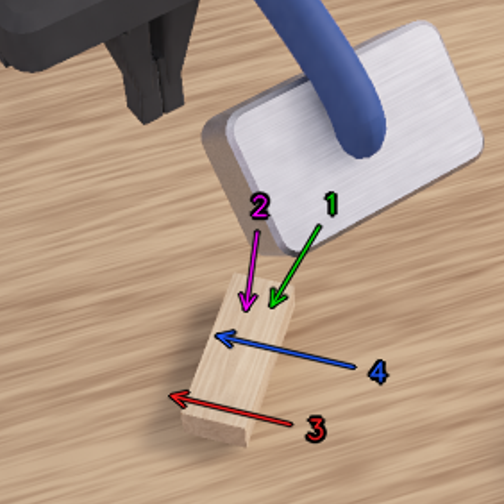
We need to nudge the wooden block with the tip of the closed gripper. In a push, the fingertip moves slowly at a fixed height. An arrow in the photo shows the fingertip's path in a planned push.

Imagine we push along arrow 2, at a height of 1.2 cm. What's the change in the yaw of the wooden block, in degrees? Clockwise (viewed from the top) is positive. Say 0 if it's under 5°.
0
